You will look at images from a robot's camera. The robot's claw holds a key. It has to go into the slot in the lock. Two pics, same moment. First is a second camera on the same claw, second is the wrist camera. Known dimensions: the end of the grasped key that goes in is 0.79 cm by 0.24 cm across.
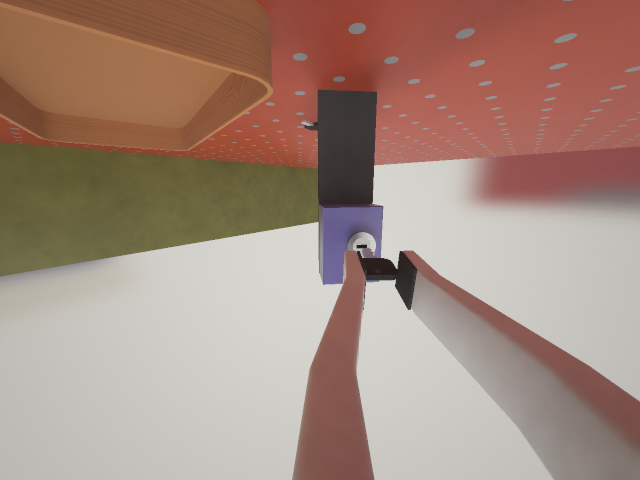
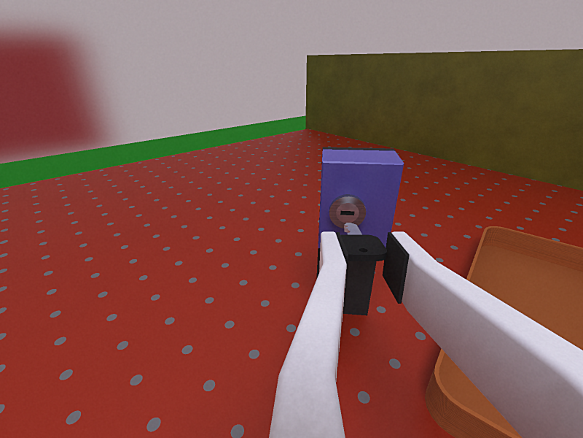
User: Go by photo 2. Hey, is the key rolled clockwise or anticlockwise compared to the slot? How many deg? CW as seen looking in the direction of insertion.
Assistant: 0°
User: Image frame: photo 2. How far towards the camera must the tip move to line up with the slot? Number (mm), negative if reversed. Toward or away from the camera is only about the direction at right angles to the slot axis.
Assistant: +1
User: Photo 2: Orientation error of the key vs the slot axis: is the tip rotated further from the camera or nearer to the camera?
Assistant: Further
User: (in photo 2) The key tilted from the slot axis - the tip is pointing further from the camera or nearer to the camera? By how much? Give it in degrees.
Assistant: Further, 7°
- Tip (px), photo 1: [366, 249]
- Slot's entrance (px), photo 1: [361, 246]
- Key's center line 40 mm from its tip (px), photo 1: [380, 277]
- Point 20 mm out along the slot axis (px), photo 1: [370, 253]
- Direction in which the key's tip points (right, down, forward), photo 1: [0.00, -0.35, 0.94]
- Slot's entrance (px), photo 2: [347, 213]
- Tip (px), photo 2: [348, 224]
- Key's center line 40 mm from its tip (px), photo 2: [365, 257]
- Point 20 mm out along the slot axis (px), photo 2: [349, 229]
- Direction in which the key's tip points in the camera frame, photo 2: [0.00, -0.35, 0.94]
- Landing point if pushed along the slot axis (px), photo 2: [347, 214]
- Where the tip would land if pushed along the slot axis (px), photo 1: [361, 245]
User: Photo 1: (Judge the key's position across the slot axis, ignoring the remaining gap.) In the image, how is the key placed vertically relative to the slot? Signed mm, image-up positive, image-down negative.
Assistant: +1 mm
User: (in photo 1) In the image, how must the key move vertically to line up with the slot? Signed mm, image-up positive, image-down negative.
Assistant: -1 mm
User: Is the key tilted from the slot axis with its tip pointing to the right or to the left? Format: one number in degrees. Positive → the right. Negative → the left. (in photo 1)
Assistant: +6
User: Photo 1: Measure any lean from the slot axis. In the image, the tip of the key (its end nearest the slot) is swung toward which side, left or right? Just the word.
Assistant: right
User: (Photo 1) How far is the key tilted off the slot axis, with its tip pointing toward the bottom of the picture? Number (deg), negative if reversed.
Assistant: -8
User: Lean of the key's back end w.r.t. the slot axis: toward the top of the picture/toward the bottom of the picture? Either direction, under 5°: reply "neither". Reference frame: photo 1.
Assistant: Down
